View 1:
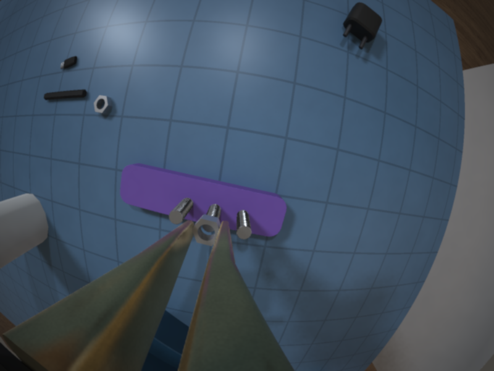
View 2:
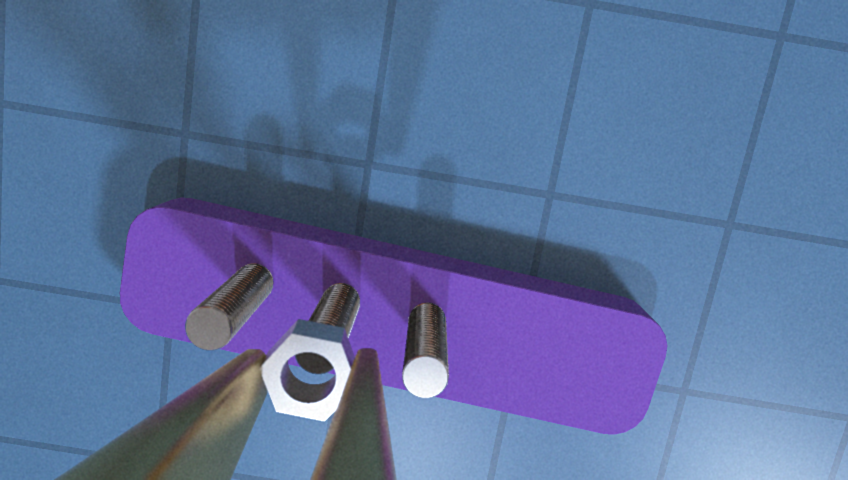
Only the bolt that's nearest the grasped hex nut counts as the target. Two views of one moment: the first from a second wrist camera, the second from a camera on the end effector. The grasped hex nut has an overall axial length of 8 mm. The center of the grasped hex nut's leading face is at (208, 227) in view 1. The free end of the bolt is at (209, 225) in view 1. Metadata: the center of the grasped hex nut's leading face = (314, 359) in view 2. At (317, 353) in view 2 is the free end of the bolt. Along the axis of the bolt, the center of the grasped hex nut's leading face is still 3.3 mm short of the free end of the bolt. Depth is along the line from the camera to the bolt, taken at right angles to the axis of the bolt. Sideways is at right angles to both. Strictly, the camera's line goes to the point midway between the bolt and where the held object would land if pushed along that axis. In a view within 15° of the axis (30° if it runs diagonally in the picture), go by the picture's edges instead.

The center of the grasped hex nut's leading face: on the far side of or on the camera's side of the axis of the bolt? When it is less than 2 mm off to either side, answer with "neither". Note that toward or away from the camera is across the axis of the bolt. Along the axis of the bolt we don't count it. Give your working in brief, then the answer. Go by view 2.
View 2: leading end at (314, 359), bolt at (317, 353)
View 1: leading end at (208, 227), bolt at (209, 225)
Let g be the gap along the axis, d the offset away from view 2's camera, and s the offset to the right in view 2
s ≈ 0.0 mm
In view 2 it looks 1.4 mm out along the axis: 0.42 g + 0.91 d = 1.4
In view 1 it looks 1.2 mm out along the axis: 0.38 g - 0.92 d - 0.08 s = 1.2
Solving: g = 3.3 mm, d = 0.0 mm
Final answer: neither
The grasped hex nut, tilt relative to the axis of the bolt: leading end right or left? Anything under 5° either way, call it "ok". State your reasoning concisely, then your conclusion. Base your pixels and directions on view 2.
Leading end at (314, 359)
10 mm back along its center line: (307, 381)
If it were straight, that would be at (304, 381)
The difference has a component of 2.9 px right
At about 5.41 px/mm, that's 2.9 / 5.41 = 0.5 mm
Its tail end leans asin(0.5 / 10) = 3° that way, so its leading end points left
Final answer: ok
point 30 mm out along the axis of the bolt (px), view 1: (202, 246)
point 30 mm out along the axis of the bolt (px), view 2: (283, 426)
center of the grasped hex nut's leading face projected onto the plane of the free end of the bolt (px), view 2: (317, 353)
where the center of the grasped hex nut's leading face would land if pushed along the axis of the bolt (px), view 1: (209, 225)
